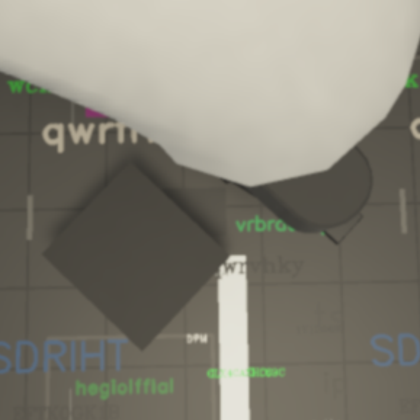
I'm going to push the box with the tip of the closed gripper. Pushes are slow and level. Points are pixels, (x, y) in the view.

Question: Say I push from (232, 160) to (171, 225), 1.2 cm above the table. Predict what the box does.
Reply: It slides along with almost no turn.
